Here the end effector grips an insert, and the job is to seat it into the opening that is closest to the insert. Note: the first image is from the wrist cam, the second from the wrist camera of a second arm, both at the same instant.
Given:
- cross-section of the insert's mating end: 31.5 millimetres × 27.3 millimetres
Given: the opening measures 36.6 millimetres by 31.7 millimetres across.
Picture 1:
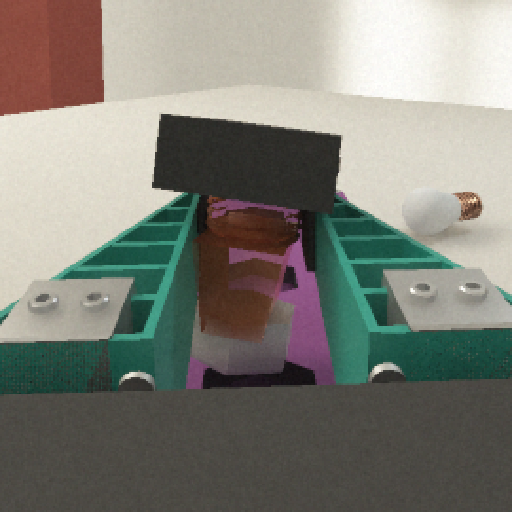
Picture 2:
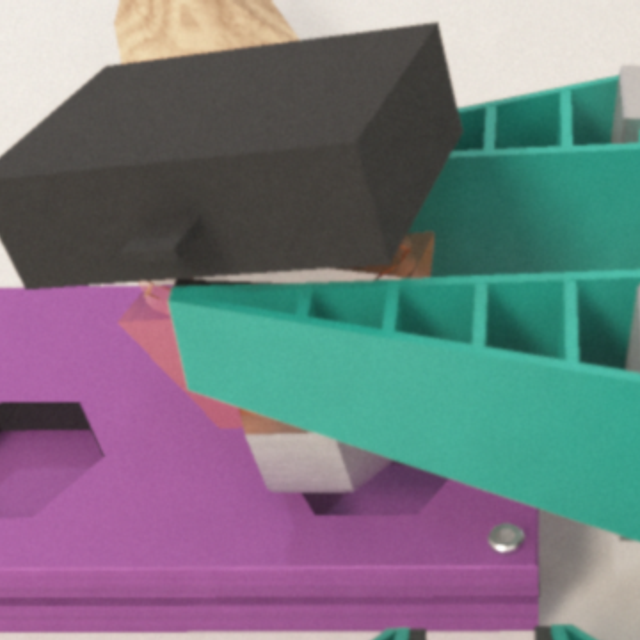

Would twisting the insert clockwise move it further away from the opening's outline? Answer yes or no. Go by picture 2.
Yes
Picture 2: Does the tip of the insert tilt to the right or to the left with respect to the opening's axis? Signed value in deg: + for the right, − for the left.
8
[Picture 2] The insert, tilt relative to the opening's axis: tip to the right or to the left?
Right
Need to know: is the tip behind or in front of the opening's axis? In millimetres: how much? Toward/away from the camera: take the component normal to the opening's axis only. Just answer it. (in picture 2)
In front, 4.9 mm
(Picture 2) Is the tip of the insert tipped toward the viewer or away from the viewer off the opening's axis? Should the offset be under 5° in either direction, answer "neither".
Toward
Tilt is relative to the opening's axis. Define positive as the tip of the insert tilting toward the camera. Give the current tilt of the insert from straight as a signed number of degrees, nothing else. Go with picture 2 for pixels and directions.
8
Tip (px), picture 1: (237, 352)
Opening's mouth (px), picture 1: (259, 390)
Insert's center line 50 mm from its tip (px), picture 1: (260, 174)
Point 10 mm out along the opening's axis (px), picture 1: (260, 357)
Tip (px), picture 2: (337, 445)
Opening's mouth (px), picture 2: (374, 453)
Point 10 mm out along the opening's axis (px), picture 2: (368, 413)
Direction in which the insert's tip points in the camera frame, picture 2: [0.19, 0.75, 0.63]
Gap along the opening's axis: 8.0 mm
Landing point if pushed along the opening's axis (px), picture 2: (343, 477)
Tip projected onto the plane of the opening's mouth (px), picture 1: (237, 378)
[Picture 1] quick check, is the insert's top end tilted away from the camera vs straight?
yes
